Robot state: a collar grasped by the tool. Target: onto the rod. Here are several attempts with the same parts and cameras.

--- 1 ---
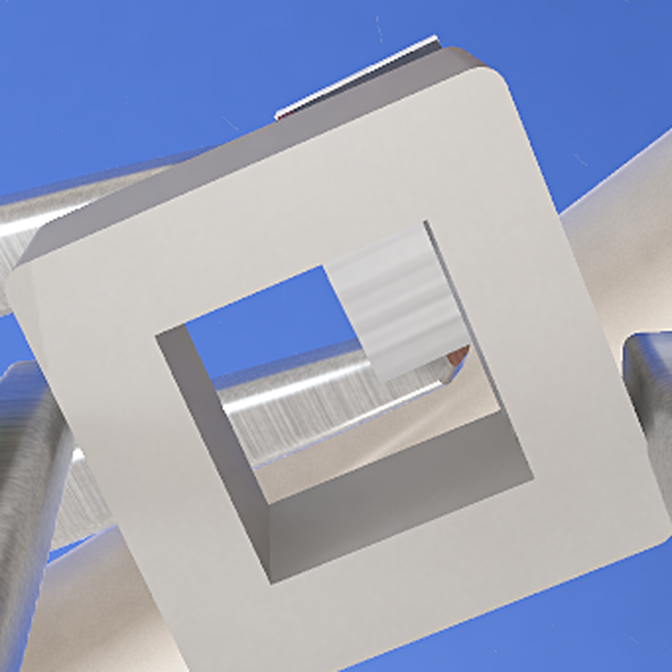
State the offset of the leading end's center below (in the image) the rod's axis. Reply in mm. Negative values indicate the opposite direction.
4.7
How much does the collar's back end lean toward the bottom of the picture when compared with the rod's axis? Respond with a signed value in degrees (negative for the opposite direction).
-1
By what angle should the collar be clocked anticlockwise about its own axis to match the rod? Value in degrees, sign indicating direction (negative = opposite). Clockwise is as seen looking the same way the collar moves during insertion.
3
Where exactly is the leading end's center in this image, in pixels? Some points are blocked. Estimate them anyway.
(334, 346)
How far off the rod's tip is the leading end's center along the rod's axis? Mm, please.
Can't tell exactly from nearly end-on: probably 0 to 13 mm. A side view would help.

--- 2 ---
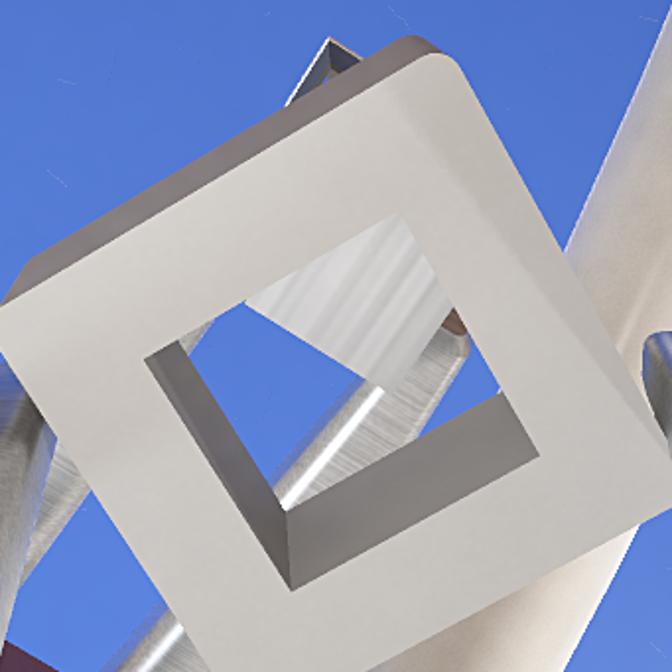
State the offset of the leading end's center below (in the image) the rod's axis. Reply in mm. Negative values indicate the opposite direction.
5.4
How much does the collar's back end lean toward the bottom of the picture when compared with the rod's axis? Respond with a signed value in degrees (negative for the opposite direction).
-1
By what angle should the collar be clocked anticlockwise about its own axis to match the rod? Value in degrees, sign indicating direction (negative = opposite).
27
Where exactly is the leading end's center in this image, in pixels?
(331, 347)
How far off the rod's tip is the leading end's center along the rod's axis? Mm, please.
Can't tell exactly from nearly end-on: probably 0 to 9 mm. A side view would help.

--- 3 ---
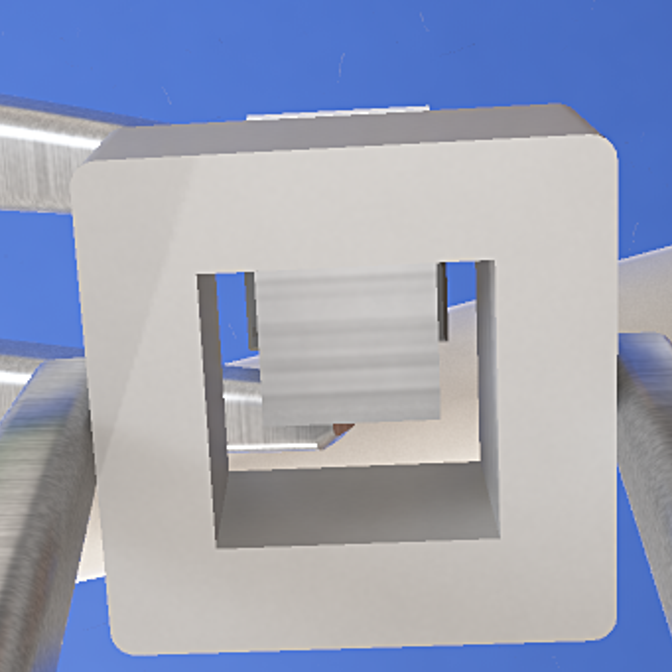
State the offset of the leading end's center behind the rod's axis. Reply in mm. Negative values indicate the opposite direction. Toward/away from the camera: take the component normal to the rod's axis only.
0.0
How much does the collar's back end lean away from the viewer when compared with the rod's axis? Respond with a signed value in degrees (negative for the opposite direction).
0
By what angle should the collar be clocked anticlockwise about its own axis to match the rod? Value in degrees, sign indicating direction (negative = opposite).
0
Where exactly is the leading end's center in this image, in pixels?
(348, 345)
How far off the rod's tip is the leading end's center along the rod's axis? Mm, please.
2.8 mm
